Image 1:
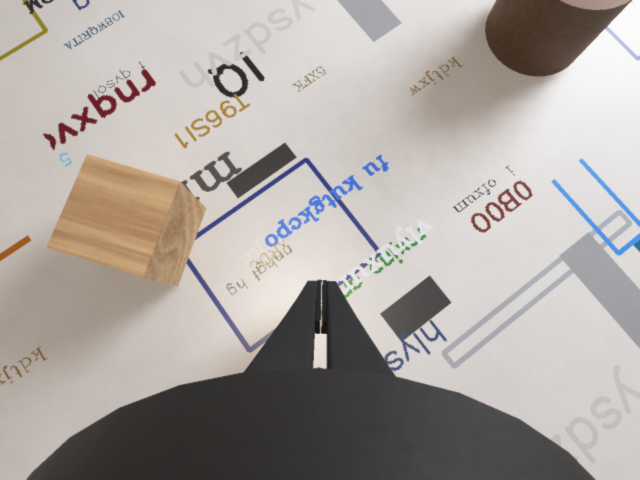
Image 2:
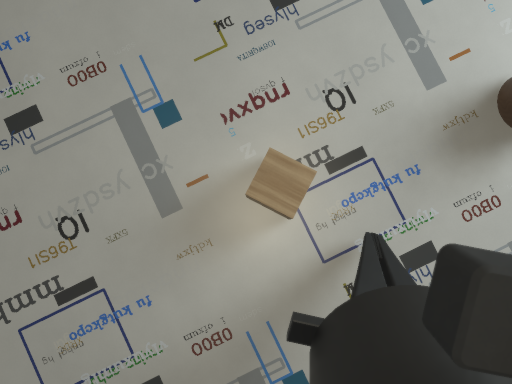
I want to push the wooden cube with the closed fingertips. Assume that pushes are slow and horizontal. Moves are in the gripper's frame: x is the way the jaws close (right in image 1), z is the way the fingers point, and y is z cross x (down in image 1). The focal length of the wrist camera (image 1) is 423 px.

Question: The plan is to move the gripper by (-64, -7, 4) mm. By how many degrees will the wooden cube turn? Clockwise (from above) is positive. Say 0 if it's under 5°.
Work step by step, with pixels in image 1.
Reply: The push goes from (321, 285) to (138, 257).
In image 1, it goes mostly left.
The center of mass is at (135, 225). Projected to the push's height, it's at (145, 230).
The push's line passes below the center of mass.
Pushing left, below the center of mass, turns it clockwise.
Answer: 40
